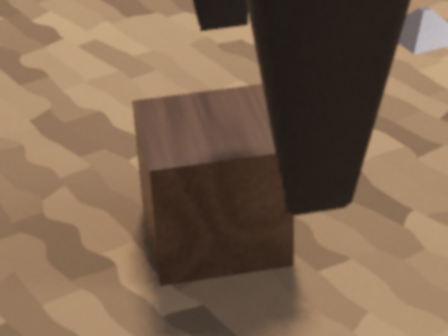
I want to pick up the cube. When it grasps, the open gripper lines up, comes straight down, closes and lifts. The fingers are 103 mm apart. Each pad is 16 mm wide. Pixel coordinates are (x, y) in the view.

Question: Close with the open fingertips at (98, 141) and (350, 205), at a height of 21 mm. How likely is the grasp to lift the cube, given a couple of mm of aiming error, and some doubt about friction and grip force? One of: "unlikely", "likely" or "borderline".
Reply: likely
